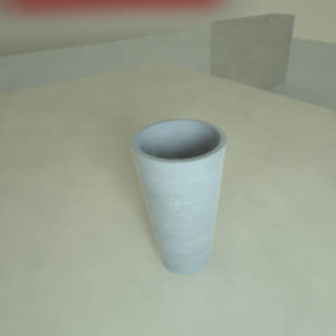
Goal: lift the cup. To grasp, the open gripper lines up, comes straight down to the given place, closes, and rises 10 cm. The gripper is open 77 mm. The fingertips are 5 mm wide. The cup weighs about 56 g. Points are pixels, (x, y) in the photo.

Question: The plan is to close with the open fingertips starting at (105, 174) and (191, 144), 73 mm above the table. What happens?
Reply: The fingers miss it, and close on air.
